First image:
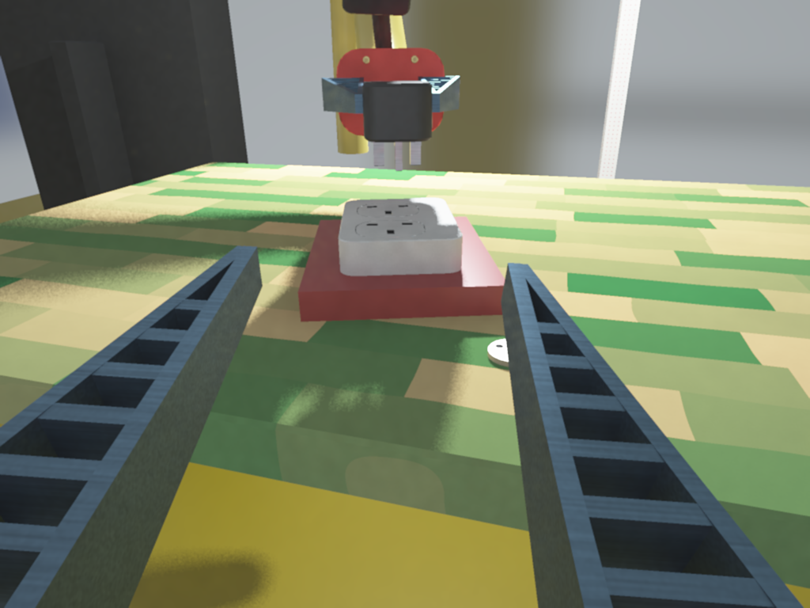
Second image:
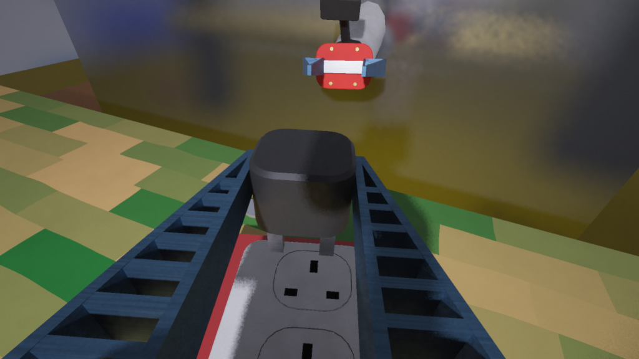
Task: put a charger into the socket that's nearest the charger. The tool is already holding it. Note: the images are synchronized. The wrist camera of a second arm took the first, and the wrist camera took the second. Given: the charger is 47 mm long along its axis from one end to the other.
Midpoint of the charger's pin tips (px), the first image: [398, 168]
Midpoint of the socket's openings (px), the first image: [390, 228]
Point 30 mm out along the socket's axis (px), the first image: [389, 179]
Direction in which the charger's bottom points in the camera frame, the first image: [0.01, 0.91, 0.41]
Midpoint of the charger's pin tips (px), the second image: [303, 234]
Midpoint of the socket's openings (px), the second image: [313, 277]
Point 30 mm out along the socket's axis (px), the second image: [314, 241]
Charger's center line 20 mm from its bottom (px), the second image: [303, 203]
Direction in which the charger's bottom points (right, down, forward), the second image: [-0.04, 0.80, 0.59]
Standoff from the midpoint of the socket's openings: 36.0 mm
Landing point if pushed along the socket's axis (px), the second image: [302, 280]
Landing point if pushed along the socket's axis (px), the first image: [398, 227]
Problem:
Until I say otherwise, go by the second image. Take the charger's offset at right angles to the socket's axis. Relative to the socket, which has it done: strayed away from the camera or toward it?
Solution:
toward
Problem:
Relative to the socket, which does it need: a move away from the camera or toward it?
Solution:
away
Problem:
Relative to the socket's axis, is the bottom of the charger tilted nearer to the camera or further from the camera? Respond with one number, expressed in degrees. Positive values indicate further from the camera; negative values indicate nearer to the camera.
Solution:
0
